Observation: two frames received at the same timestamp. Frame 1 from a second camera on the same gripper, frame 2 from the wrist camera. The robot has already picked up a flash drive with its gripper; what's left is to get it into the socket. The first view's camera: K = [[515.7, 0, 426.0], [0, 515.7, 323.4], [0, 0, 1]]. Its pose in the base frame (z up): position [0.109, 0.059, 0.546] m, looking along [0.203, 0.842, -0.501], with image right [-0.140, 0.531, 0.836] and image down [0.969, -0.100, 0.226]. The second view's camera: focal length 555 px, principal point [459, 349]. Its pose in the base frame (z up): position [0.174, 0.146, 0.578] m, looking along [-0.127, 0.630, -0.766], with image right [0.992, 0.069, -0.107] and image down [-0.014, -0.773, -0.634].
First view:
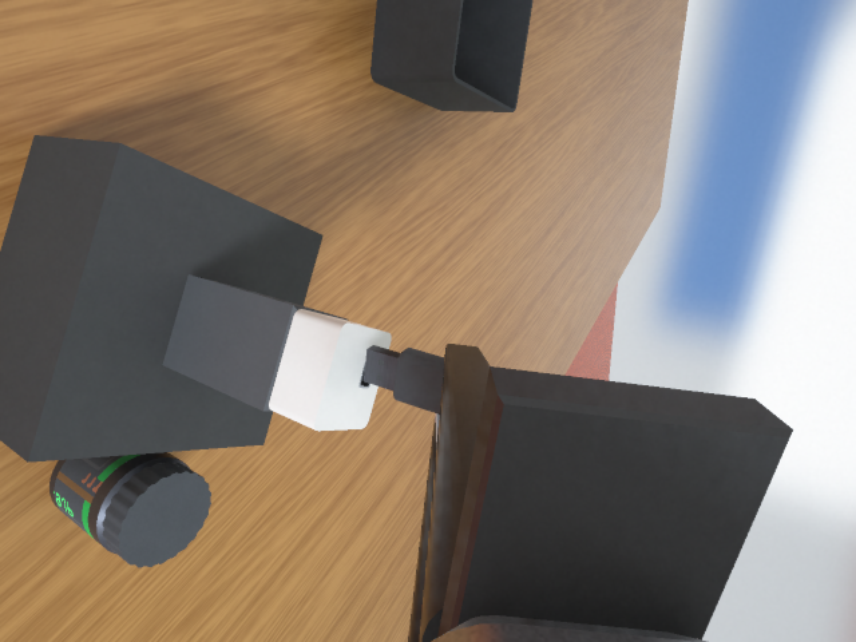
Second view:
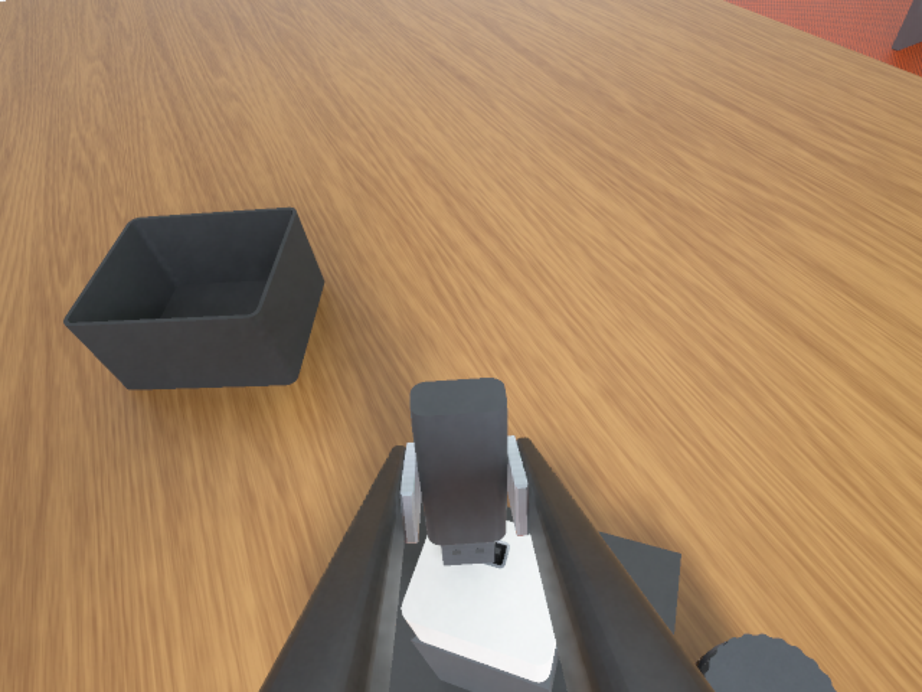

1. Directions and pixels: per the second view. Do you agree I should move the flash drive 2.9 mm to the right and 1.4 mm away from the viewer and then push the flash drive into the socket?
Not yet. Tilt the flash drive's tail end 6 deg to the left and 10 deg toward the viewer, pivoting on its tip. Turn it 22 deg clockwise, as seen from its tail end. Then make that move, and guide it straight in.
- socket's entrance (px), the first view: [369, 368]
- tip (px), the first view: [368, 363]
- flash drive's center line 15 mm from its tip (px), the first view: [409, 375]
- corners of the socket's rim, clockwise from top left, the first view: [370, 349], [378, 350], [368, 386], [359, 385]
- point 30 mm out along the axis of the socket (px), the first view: [445, 394]
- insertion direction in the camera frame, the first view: [-0.84, -0.23, 0.50]
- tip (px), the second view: [468, 555]
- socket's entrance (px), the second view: [479, 548]
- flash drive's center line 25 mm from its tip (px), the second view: [464, 491]
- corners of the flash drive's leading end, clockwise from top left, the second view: [442, 548], [492, 545], [494, 563], [443, 566]
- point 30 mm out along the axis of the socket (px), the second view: [467, 493]
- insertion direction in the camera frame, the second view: [0.11, 0.63, 0.77]
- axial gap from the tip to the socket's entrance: 0.9 mm
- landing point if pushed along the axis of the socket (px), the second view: [468, 557]
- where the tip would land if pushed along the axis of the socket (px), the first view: [366, 362]
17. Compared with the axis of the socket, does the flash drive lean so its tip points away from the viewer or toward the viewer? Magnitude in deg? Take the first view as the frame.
11 deg toward
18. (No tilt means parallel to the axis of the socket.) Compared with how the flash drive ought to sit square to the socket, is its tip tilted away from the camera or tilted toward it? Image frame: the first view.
Toward it
